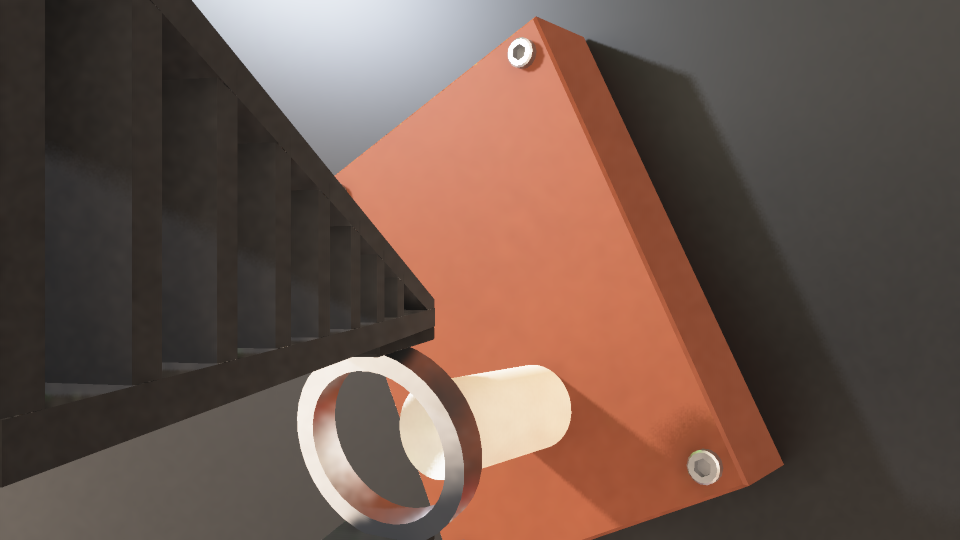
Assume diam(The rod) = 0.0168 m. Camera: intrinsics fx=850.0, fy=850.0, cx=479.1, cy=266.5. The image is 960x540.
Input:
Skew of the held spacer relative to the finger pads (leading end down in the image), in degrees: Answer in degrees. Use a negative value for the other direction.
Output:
-13

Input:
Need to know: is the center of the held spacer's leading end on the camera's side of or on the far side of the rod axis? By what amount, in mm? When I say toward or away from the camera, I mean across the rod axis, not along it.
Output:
Far side, 5.0 mm

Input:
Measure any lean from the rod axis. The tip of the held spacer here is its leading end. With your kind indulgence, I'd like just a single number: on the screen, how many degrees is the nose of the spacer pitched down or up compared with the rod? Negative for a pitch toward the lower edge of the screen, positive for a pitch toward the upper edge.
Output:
+14°

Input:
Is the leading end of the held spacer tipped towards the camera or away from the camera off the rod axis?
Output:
Away

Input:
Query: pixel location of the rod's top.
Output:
[436, 430]

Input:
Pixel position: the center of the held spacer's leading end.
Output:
[396, 434]

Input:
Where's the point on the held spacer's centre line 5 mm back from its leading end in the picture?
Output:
[379, 446]

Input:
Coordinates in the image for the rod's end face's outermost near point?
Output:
[473, 421]

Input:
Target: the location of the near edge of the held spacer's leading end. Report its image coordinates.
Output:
[474, 414]

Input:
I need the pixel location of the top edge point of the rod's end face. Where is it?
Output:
[425, 382]

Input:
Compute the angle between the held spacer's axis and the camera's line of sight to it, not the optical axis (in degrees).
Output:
43°

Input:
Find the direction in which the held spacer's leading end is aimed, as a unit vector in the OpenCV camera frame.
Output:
[0.49, -0.22, 0.84]

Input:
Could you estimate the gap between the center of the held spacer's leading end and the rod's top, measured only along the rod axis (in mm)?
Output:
4.4 mm

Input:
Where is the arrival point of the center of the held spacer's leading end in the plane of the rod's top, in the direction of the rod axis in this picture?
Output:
[413, 430]

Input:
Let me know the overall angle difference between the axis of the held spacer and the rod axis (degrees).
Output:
14°

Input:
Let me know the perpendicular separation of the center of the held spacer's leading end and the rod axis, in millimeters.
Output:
5.1 mm
